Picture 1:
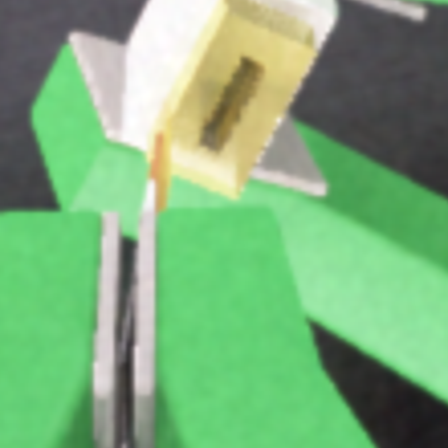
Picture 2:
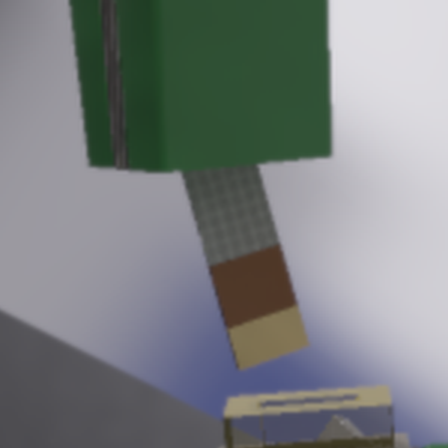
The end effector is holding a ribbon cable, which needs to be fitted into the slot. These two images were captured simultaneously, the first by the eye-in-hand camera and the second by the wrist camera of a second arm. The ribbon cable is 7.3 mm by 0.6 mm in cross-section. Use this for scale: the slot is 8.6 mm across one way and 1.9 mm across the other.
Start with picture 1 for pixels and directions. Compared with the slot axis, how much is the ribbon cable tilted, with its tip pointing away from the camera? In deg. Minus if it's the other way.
-9.8
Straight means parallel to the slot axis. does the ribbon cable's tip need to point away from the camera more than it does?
yes
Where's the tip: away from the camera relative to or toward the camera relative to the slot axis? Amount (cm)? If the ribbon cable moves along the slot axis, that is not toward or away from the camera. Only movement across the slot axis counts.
0.1 cm away
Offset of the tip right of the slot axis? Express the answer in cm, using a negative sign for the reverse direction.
-0.5
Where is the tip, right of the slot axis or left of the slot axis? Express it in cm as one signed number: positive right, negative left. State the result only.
-0.5
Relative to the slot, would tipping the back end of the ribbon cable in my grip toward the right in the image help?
Yes
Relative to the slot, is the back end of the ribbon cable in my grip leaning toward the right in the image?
No
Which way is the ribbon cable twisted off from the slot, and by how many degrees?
Counterclockwise, 26.3°
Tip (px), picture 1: (166, 137)
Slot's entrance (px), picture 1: (230, 107)
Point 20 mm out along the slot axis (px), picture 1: (238, 234)
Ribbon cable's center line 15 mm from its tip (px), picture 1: (145, 263)
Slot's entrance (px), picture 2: (308, 400)
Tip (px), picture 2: (274, 358)
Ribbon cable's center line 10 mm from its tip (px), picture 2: (244, 254)
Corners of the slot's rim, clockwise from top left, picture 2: (261, 402), (355, 394), (356, 399), (260, 406)
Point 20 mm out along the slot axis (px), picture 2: (292, 180)
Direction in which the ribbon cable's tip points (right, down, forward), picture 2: [0.26, 0.96, 0.11]
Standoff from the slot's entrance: 0.3 cm
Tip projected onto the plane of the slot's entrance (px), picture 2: (276, 393)
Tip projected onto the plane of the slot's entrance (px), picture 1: (167, 118)
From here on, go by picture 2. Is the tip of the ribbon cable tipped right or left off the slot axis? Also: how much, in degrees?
11.4° right
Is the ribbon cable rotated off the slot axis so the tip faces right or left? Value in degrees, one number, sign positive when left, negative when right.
-11.4
